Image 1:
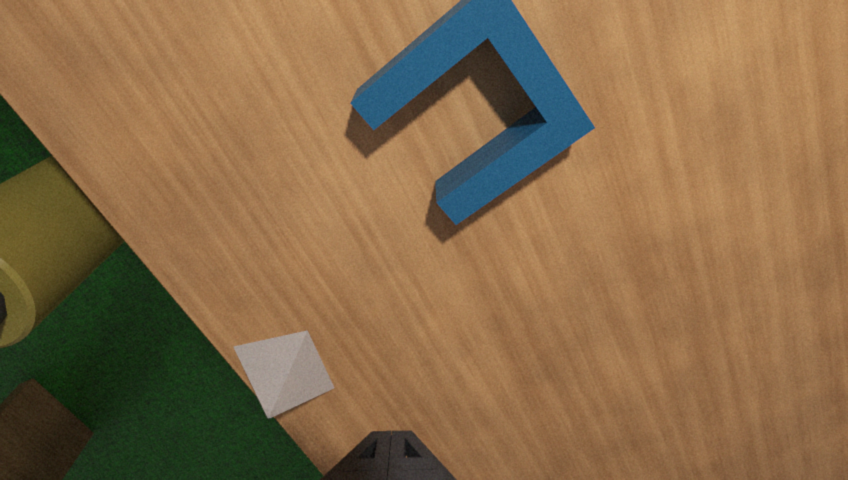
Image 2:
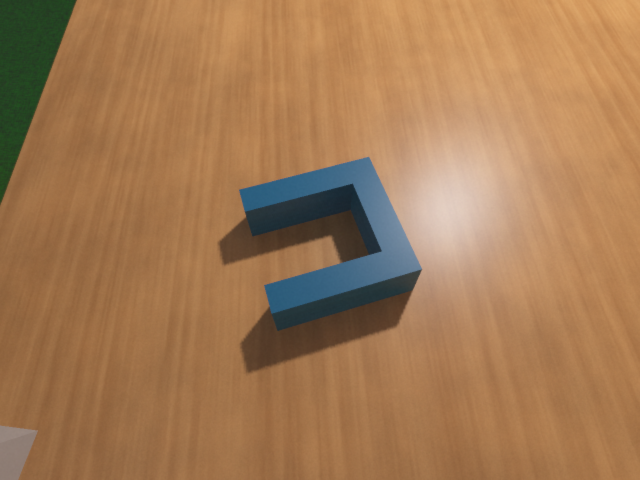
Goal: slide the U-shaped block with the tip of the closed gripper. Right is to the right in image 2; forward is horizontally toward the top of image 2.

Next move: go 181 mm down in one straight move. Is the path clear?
Yes.
